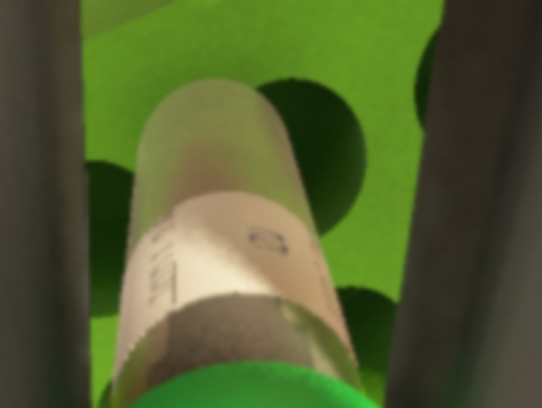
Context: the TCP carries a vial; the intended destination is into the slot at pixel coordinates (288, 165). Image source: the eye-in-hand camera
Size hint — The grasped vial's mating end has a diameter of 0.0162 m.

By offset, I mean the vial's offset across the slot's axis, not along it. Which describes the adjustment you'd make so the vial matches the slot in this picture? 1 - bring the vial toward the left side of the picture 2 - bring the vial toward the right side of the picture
2

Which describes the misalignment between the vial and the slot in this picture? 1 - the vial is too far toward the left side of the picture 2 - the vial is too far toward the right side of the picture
1

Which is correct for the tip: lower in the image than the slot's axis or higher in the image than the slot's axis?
higher

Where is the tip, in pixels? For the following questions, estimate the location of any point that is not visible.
[213, 161]

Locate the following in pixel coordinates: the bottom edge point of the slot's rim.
[283, 246]

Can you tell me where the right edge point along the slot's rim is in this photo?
[366, 165]

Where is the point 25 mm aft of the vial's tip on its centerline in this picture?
[219, 223]

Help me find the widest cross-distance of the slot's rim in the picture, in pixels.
170

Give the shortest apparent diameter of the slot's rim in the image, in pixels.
155

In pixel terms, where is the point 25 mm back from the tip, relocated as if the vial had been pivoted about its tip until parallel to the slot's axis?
[220, 221]

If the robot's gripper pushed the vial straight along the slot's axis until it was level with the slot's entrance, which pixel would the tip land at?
[213, 158]
